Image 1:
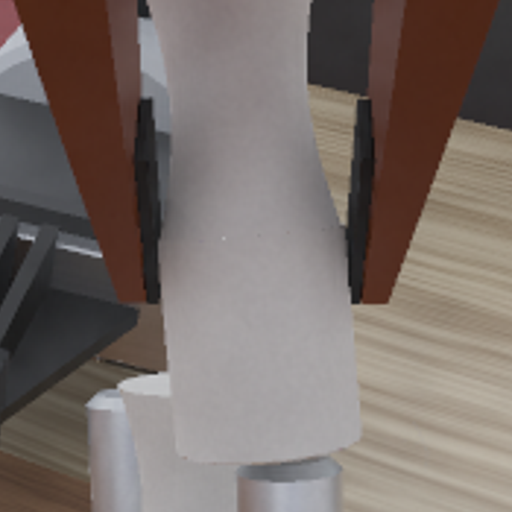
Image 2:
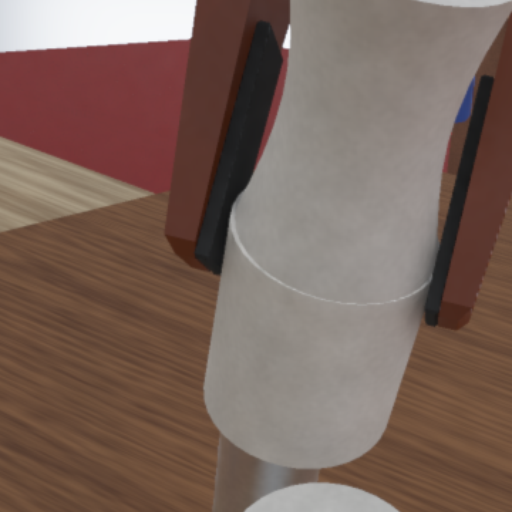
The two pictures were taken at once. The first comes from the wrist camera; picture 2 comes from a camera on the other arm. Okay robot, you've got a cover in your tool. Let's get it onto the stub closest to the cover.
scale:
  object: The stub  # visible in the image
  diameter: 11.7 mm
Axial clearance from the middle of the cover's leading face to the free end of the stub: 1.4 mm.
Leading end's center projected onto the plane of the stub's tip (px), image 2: (296, 407)
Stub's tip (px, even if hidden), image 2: (277, 403)
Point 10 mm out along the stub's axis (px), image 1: (286, 365)
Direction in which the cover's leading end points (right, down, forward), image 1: [0.09, 0.99, 0.06]
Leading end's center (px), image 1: (269, 444)
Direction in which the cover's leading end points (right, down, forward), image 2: [-0.27, 0.71, 0.65]
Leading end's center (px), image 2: (297, 398)
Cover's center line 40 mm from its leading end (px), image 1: (236, 74)
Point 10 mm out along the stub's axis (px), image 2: (287, 335)
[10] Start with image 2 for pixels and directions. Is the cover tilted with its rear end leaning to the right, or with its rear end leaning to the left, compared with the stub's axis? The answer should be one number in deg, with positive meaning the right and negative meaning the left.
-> 3
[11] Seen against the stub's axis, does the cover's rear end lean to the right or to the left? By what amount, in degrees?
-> Right, 3°
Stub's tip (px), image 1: (289, 456)
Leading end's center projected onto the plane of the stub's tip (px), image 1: (269, 457)
